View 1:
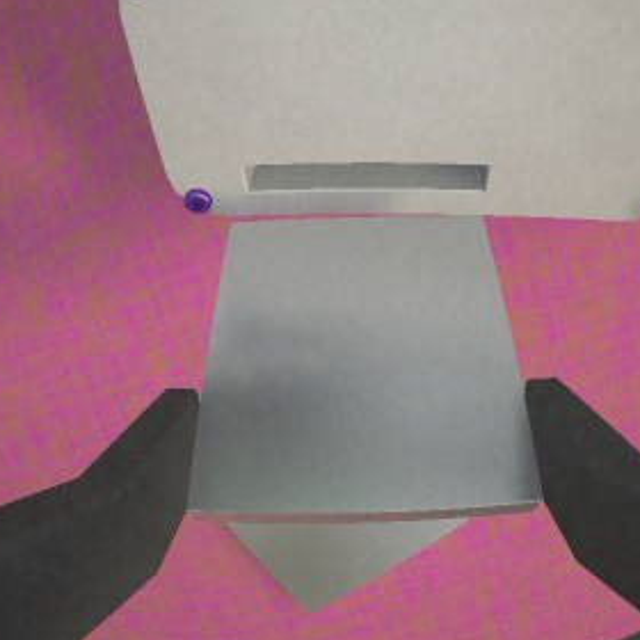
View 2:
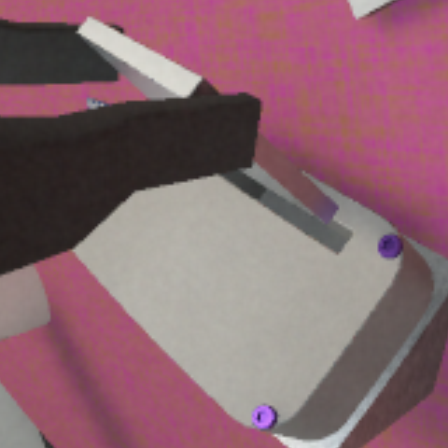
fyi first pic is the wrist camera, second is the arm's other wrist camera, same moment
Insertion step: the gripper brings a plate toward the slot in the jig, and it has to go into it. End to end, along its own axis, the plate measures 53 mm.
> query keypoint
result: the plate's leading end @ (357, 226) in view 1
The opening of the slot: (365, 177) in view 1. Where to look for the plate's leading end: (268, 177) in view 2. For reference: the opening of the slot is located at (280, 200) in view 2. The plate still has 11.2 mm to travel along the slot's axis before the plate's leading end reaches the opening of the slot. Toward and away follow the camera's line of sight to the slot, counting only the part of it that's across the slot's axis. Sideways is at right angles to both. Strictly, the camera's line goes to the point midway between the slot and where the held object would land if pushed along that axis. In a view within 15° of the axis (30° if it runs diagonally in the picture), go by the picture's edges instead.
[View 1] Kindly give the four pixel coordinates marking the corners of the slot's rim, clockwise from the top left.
(243, 167), (488, 166), (483, 191), (248, 192)
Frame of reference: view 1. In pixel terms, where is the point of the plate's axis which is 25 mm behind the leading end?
(360, 339)
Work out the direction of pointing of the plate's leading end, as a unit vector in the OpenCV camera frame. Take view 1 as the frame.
[-0.02, -0.80, 0.60]
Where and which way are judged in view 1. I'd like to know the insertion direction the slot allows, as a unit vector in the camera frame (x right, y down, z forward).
[0.01, -0.81, 0.58]
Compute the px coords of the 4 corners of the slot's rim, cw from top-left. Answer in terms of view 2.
(231, 155), (354, 231), (338, 253), (217, 173)
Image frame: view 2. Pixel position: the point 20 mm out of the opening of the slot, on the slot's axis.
(240, 165)
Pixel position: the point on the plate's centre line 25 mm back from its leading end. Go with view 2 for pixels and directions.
(210, 125)
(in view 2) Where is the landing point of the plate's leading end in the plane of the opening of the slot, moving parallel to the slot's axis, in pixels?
(289, 196)
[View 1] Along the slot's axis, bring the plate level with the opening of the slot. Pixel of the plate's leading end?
(357, 186)
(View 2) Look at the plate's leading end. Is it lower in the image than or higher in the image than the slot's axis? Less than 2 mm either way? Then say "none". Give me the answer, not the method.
higher
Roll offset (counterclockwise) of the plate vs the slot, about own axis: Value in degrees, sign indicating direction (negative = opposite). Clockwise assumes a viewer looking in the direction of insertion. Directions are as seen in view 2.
0
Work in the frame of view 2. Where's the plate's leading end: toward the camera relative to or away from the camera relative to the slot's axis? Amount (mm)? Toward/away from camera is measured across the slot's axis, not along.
toward, 1.3 mm
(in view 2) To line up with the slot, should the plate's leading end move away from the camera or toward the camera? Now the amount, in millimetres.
away, 1.3 mm
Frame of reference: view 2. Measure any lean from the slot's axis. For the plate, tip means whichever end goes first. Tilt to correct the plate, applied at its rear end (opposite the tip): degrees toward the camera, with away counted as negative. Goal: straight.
2°
